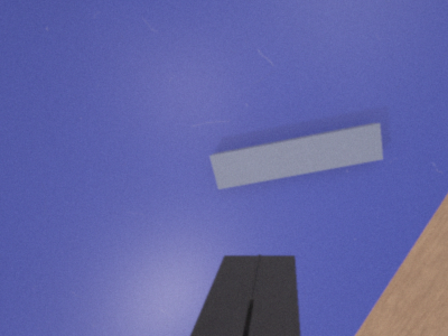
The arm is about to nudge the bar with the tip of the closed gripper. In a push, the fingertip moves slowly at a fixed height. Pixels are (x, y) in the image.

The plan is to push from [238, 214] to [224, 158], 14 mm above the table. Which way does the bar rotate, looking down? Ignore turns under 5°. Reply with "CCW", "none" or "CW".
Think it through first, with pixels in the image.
In the image, it goes mostly up.
The center of mass is at [296, 156].
The push's line passes left of the center of mass.
Pushing up, left of the center of mass, turns it clockwise.
Answer: CW
